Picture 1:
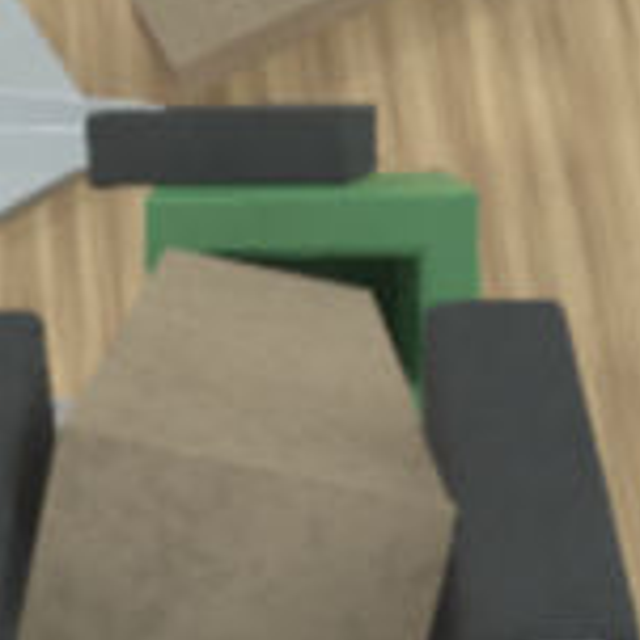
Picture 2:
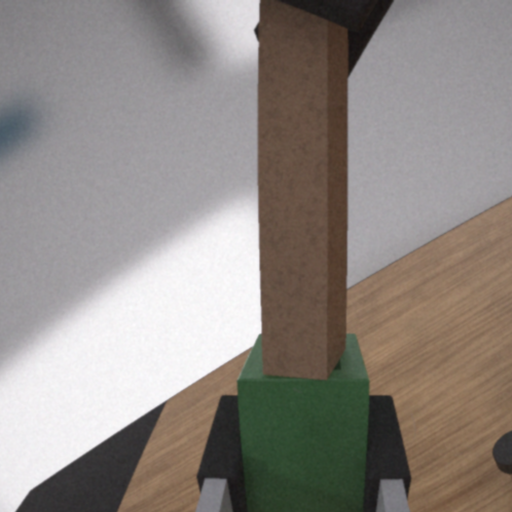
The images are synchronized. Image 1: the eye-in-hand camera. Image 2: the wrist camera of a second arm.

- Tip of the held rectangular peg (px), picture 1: [254, 331]
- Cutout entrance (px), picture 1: [313, 323]
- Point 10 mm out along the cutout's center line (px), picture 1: [315, 336]
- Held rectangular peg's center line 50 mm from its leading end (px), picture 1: [247, 421]
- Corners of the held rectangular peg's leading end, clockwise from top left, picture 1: [167, 247], [369, 291], [341, 414], [140, 370]
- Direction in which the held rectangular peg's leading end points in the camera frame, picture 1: [0.01, -0.09, 1.00]
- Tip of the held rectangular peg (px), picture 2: [307, 360]
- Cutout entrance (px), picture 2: [305, 352]
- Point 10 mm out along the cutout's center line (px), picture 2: [304, 311]
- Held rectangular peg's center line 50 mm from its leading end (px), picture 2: [306, 132]
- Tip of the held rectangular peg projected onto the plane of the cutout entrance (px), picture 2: [307, 361]
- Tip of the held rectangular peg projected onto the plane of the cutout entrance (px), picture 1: [254, 331]
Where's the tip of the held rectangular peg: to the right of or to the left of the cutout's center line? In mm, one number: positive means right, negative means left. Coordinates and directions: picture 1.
-6
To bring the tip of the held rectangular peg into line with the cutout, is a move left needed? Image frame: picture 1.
No
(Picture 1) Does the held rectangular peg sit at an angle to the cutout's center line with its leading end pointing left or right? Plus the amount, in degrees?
0 degrees
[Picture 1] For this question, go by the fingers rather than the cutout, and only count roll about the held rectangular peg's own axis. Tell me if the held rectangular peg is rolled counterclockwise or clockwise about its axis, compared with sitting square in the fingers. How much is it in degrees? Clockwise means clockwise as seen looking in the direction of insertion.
Clockwise, 14 degrees
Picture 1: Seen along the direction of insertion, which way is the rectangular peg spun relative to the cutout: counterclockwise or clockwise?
It's spun clockwise.
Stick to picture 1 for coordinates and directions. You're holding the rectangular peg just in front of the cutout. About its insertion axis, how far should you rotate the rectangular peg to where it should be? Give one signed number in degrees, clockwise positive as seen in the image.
-14°
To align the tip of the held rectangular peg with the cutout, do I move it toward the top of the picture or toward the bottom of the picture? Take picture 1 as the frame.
Up
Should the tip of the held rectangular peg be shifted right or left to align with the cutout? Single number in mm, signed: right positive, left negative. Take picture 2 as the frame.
-1
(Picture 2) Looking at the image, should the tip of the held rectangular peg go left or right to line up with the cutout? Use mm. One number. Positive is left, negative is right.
+1
